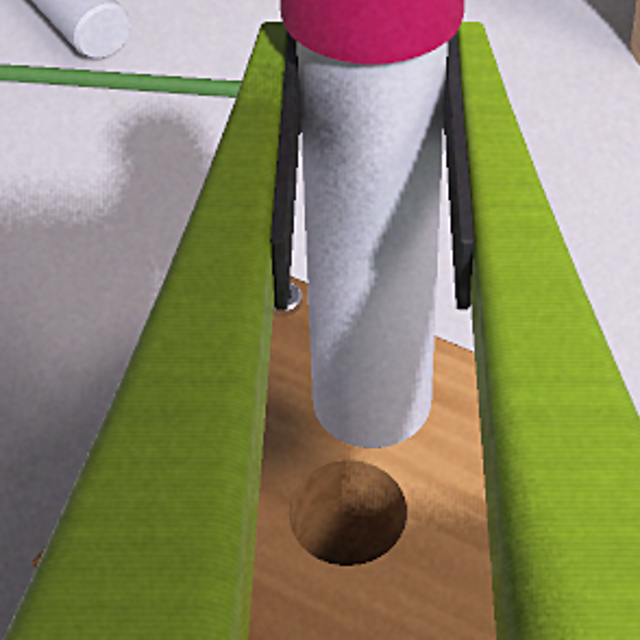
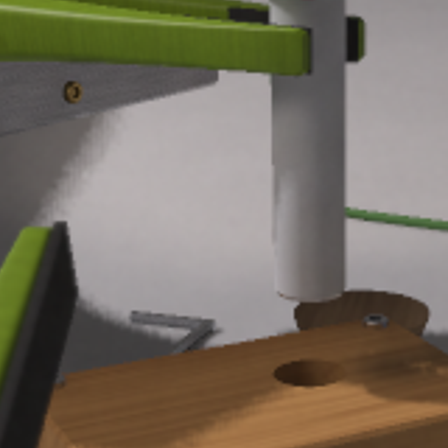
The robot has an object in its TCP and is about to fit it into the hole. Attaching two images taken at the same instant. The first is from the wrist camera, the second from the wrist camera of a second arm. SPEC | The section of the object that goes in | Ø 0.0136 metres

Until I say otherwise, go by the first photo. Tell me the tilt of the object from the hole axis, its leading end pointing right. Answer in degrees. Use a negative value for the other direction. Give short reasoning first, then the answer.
Leading end at (372, 403)
50 mm back along its center line: (372, 60)
If it were straight, that would be at (372, 60)
The difference has a component of 0.0 px left
At about 10.95 px/mm, that's 0.0 / 10.95 = 0.0 mm
Its back end leans asin(0.0 / 50) = 0° that way
Final answer: 0
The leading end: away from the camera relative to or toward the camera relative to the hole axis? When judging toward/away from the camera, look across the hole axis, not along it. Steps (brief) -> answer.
The first photo: leading end at (372, 403), hole at (348, 511)
The second photo: leading end at (310, 291), hole at (310, 373)
Let g be the gap along the axis, d the offset away from the first photo's camera, and s the offset to the right in the first photo
s ≈ 3.0 mm
In the first photo it looks 11.6 mm out along the axis: 0.54 g + 0.84 d - 0.01 s = 11.6
In the second photo it looks 15.3 mm out along the axis: 0.93 g - 0.21 d - 0.31 s = 15.3
Solving: g = 18.0 mm, d = 2.3 mm
Final answer: Away
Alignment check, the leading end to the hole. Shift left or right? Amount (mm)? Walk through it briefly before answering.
Leading end at (372, 403), hole at (348, 511)
Gap along the axis ≈ 18.0 mm
Pushed straight in, it lands at (372, 494)
Its miss has a component of 24.3 px right
Scale that way ≈ 8.17 px/mm
Offset = 24.3 / 8.17 = 3.0 mm
Final answer: Left, 3.0 mm
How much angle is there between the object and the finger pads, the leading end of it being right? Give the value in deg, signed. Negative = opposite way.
0
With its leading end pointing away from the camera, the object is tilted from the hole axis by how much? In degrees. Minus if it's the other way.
0
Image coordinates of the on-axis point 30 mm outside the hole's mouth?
(344, 350)
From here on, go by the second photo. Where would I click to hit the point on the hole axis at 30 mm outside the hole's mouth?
(308, 225)
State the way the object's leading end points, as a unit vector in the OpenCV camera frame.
[-0.01, 0.95, 0.30]
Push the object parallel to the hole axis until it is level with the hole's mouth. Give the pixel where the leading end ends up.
(311, 380)
